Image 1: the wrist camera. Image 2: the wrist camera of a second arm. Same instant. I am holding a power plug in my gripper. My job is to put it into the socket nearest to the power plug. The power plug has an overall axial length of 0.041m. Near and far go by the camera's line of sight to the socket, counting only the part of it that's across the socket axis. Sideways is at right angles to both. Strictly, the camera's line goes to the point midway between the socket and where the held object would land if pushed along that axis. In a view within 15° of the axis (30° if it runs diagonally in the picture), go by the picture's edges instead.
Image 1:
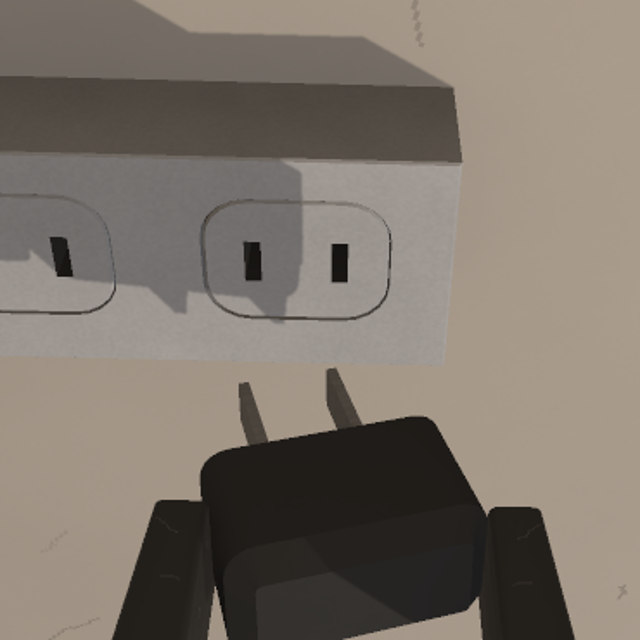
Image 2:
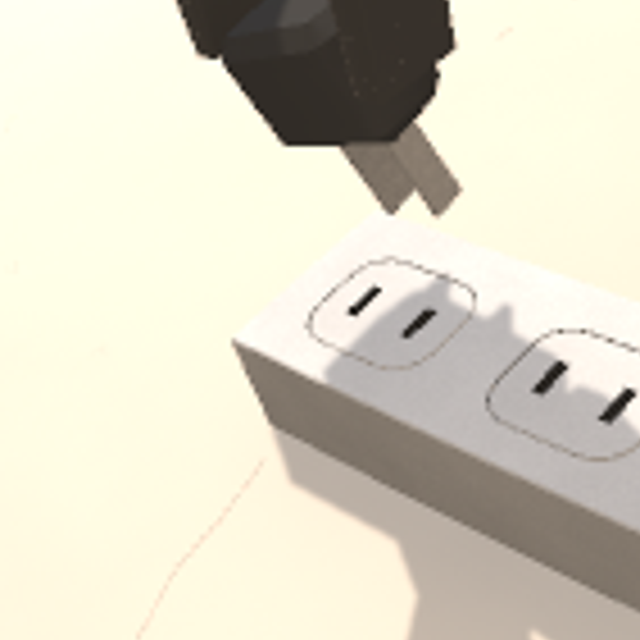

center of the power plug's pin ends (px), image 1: (287, 392)
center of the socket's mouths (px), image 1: (296, 262)
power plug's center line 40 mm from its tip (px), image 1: (365, 595)
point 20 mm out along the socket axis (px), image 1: (287, 356)
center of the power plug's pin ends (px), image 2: (425, 203)
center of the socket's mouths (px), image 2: (390, 312)
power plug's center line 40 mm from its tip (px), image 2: (289, 11)
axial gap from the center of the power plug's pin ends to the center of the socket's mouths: 13.4 mm
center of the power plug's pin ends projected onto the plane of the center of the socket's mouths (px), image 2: (443, 265)
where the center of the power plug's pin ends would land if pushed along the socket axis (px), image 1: (293, 329)
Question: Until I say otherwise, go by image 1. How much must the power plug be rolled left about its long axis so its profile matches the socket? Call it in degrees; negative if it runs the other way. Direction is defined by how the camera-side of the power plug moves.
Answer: 0
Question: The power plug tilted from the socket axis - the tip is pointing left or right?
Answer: left
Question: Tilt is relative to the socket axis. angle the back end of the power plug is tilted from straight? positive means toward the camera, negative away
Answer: +11°
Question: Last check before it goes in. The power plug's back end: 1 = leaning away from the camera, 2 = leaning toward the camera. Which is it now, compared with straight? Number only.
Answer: 2
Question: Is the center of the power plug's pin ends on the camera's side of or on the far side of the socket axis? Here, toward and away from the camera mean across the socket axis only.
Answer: far side
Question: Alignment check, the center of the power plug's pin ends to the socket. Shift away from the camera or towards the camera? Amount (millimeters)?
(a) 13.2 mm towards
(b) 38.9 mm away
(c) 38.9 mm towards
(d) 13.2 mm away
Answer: a
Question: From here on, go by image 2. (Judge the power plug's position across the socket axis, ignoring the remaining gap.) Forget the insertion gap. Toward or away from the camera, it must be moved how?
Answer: Toward the camera
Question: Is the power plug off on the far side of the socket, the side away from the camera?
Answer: Yes
